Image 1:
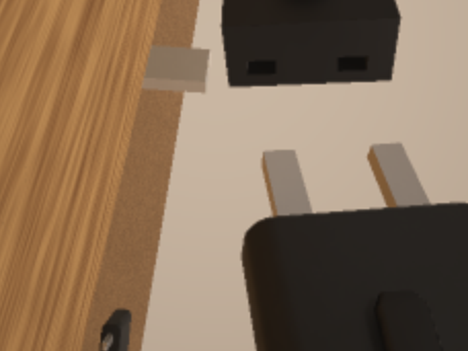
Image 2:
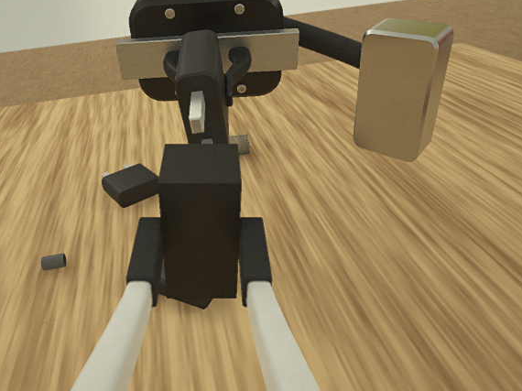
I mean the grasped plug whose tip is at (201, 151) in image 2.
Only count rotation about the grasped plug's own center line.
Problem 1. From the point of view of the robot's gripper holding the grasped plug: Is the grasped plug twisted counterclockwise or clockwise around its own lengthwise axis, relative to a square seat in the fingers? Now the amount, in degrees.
Clockwise, 5°

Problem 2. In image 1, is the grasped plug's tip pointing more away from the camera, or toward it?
Away

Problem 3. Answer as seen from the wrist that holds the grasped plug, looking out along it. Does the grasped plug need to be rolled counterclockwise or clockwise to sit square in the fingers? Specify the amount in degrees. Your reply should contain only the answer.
Counterclockwise, 5°

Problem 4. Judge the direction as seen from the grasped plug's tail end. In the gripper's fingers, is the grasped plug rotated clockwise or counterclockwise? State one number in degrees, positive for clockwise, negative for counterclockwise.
+5

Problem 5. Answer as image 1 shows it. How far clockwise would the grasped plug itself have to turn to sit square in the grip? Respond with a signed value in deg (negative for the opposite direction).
-5
